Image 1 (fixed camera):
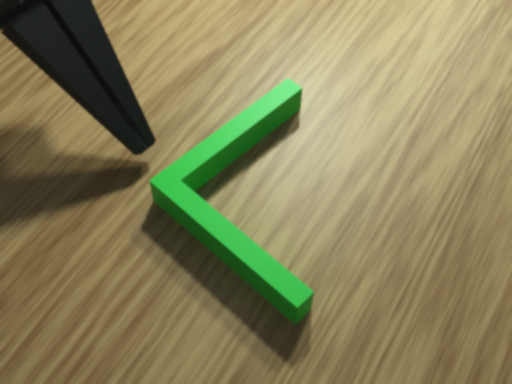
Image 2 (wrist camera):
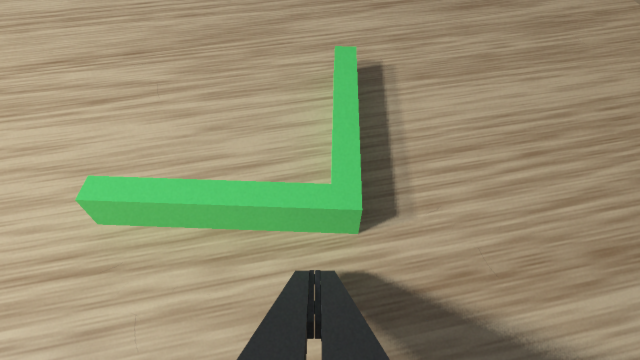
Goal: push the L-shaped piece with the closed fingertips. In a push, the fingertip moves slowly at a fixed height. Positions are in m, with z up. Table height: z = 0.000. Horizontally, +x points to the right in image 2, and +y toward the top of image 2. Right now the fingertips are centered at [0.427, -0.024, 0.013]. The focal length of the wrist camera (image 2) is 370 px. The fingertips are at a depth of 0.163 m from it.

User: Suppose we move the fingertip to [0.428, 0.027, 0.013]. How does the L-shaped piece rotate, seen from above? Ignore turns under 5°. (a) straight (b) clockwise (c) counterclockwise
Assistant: c
